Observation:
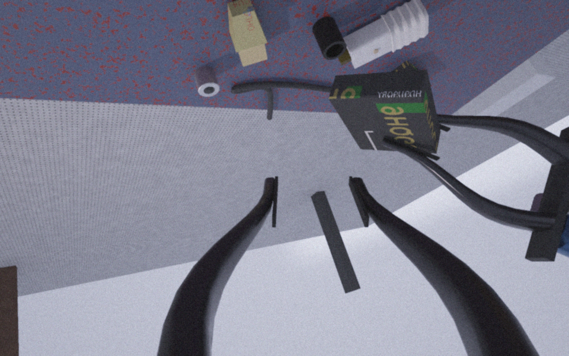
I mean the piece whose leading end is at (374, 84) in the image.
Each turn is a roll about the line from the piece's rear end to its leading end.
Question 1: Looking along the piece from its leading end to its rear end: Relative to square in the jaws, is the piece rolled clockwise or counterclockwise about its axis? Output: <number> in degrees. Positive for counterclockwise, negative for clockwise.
+9

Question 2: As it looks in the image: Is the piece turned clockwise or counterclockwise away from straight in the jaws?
Counterclockwise

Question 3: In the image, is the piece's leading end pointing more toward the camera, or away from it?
Toward

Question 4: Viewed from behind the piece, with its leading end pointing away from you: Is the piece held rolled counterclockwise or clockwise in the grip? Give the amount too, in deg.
Clockwise, 9°

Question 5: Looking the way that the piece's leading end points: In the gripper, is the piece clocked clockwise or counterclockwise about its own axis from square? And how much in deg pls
Clockwise, 9°
